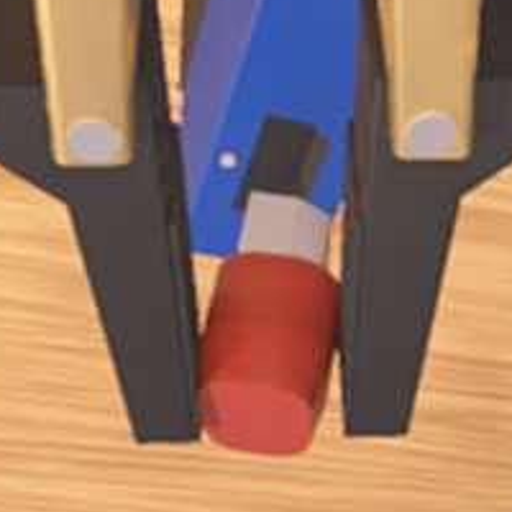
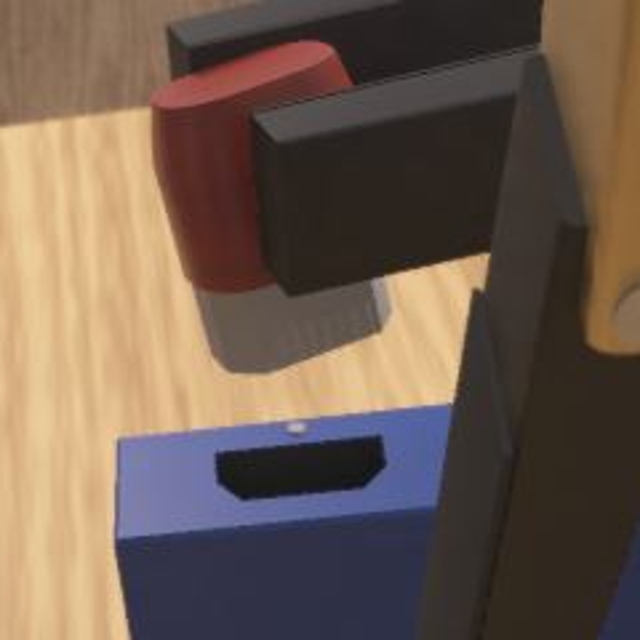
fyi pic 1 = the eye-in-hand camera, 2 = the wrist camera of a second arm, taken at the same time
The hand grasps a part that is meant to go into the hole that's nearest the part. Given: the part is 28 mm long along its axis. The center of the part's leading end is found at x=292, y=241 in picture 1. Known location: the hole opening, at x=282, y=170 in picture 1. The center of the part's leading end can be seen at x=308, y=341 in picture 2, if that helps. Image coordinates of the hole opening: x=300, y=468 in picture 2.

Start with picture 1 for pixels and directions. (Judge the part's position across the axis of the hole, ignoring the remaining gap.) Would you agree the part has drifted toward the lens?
Yes
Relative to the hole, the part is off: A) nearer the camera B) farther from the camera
A
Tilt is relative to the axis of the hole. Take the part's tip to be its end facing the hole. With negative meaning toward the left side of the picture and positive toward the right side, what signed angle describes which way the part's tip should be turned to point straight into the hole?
-11°
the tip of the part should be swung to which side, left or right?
left
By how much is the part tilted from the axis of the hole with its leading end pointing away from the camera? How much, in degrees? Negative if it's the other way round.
-5
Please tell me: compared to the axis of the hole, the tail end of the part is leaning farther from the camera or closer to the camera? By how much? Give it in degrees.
5° farther
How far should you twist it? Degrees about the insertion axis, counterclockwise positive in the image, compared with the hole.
-17
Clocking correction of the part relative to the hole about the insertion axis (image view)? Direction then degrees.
CW 17 deg
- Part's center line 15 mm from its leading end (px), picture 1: x=272, y=335
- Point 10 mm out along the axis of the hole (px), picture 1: x=284, y=222
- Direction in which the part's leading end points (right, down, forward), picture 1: [0.14, -0.86, 0.49]
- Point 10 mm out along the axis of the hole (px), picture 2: x=293, y=388
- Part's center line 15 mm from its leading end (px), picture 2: x=273, y=200
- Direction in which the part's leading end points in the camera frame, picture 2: [0.25, 0.81, 0.52]
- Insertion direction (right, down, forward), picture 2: [0.10, 0.74, 0.66]
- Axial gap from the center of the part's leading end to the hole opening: 15.4 mm
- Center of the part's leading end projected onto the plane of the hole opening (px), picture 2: x=319, y=468
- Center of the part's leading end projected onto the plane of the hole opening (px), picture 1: x=288, y=160
